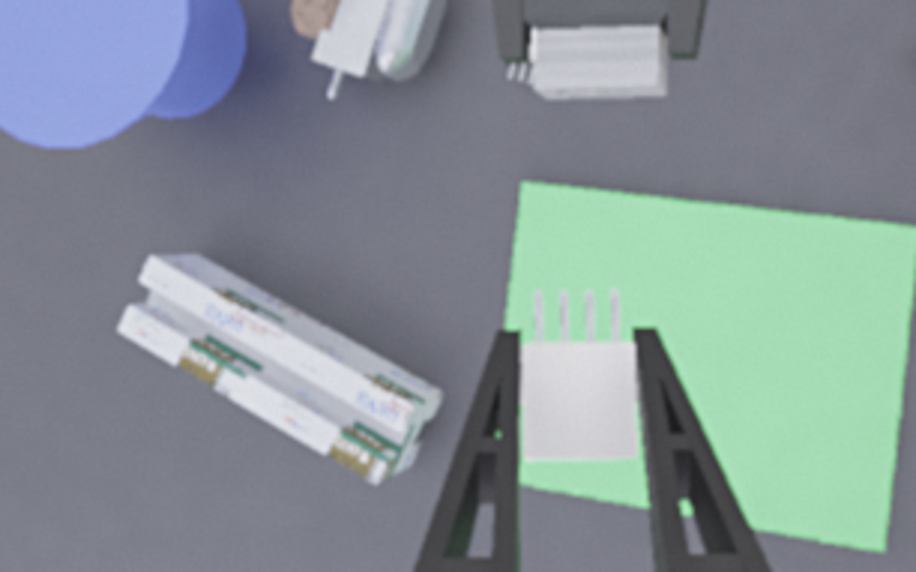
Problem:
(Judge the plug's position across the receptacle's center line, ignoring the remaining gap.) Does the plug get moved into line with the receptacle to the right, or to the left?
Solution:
right
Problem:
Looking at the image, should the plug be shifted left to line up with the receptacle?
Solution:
No
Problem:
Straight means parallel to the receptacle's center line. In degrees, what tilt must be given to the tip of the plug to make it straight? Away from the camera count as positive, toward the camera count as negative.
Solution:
-4°
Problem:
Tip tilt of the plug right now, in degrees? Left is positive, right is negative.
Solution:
+3°
